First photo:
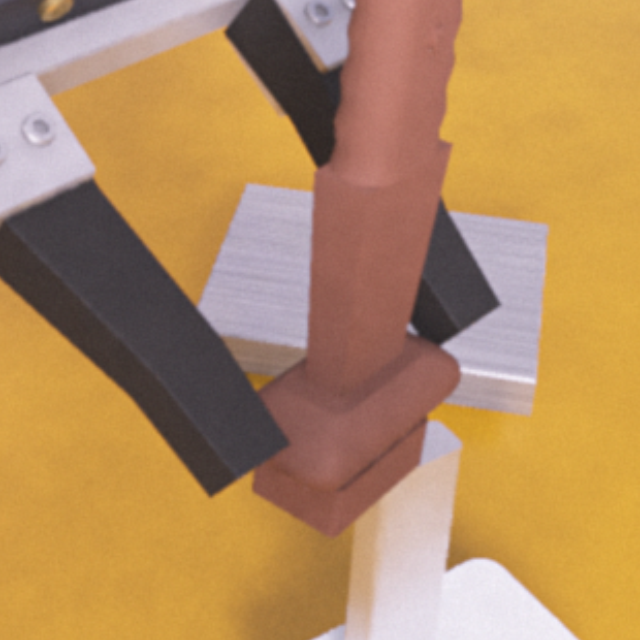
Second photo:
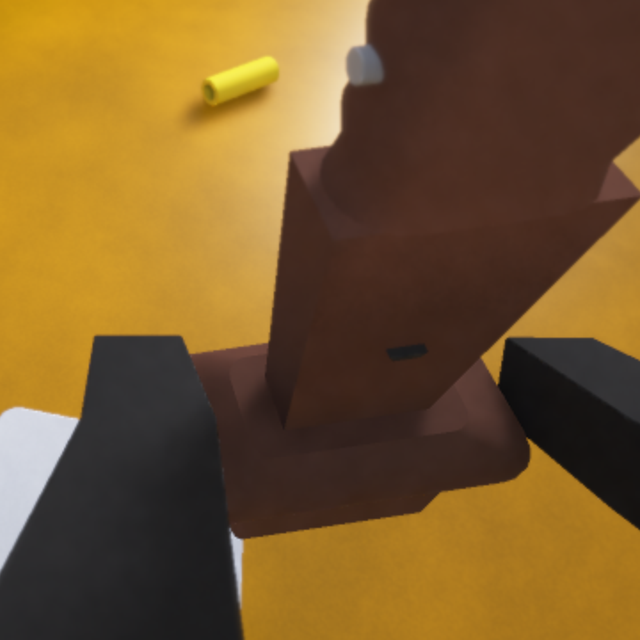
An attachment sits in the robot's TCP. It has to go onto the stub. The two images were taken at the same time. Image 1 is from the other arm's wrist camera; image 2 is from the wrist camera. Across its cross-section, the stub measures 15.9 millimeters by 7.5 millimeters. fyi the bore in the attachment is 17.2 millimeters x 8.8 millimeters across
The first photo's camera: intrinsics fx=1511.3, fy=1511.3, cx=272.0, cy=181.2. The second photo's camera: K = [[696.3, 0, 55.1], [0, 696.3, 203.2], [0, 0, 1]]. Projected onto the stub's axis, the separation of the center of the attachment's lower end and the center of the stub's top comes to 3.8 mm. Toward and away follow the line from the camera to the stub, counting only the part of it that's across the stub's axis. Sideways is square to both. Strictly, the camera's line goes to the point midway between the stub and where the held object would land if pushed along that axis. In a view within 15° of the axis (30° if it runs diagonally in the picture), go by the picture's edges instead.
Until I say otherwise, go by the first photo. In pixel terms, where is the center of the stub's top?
(411, 449)
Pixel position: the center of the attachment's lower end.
(337, 477)
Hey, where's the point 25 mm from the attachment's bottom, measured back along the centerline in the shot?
(358, 340)
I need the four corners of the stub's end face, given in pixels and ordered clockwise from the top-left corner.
(356, 453), (435, 418), (465, 445), (385, 482)
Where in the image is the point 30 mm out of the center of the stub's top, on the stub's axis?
(428, 296)
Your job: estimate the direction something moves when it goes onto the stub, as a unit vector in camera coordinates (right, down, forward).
[-0.04, 0.85, 0.53]
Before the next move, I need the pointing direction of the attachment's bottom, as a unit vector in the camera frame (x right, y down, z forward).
[-0.10, 0.87, 0.48]
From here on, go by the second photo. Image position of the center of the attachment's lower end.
(308, 464)
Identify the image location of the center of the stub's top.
(176, 465)
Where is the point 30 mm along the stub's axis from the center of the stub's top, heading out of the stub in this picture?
(215, 356)
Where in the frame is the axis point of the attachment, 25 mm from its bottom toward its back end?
(354, 372)
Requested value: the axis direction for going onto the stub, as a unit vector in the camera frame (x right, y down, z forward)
[0.00, 0.65, 0.76]
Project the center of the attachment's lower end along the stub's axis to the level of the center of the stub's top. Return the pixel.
(300, 474)
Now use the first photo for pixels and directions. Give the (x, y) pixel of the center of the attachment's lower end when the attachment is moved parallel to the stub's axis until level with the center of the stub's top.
(336, 495)
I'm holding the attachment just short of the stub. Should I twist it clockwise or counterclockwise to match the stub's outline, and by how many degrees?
Clockwise, 19 degrees.
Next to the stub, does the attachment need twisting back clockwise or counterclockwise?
clockwise
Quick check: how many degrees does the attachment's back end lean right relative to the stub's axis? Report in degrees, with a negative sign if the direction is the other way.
3
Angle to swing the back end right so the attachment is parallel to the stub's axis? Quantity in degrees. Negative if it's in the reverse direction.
-3
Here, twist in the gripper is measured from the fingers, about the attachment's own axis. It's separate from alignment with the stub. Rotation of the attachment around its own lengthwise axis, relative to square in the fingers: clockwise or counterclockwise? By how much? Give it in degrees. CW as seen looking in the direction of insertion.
7° counterclockwise
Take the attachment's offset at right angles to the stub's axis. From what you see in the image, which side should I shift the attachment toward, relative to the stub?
The right
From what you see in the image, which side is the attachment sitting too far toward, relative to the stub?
The left
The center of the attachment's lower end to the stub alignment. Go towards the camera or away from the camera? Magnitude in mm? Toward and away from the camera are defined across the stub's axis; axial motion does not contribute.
12.1 mm away
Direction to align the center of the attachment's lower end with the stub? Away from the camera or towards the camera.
Away
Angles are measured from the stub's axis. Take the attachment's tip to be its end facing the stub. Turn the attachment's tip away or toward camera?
away
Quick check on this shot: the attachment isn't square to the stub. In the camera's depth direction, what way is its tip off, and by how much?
Toward the camera, 4°
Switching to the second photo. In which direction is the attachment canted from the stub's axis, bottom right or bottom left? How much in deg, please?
4° right
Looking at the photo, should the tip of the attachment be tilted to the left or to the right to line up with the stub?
To the left.
